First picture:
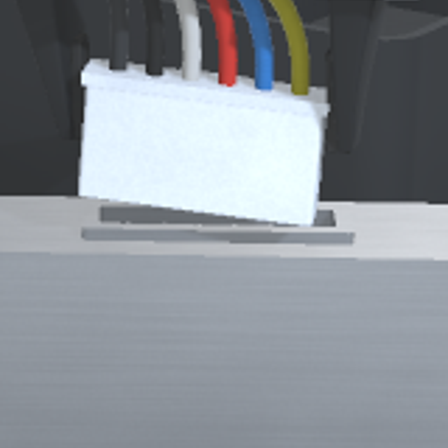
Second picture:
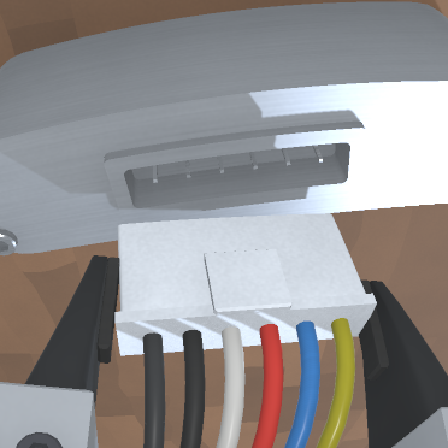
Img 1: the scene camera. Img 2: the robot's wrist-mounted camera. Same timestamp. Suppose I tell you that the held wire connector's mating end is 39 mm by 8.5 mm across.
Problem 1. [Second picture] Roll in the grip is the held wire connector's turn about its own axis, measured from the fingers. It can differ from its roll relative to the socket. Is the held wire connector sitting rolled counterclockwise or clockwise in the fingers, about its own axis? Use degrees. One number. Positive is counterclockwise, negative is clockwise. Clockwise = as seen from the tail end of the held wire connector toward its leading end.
6

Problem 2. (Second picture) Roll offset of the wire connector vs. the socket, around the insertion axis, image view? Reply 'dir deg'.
cw 9

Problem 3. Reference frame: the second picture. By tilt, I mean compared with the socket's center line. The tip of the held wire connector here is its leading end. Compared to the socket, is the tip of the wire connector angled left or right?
Left.

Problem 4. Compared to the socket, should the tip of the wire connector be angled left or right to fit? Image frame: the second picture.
Right.

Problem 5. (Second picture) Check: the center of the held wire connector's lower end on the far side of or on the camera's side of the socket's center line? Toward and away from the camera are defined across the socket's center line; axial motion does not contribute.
Far side

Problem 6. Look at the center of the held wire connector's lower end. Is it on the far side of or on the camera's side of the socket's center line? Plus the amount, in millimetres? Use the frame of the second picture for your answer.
Far side, 8.8 mm
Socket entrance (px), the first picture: (217, 216)
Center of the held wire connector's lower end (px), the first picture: (197, 204)
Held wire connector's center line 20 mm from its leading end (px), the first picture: (208, 88)
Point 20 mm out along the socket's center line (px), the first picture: (220, 102)
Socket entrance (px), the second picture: (240, 174)
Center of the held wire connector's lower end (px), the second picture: (227, 233)
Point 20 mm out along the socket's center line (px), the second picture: (257, 258)
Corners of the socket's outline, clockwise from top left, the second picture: (122, 170), (350, 142), (347, 182), (134, 209)
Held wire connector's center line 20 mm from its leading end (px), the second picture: (248, 323)
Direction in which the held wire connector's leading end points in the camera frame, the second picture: [-0.05, -0.80, 0.59]
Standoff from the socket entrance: 5.1 mm
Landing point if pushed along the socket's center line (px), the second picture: (224, 214)
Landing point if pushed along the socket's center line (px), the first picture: (196, 233)

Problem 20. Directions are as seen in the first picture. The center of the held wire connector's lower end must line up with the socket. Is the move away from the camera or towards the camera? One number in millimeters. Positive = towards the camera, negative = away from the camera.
-9.2

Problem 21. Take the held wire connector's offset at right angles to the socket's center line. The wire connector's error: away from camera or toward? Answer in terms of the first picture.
Toward the camera.
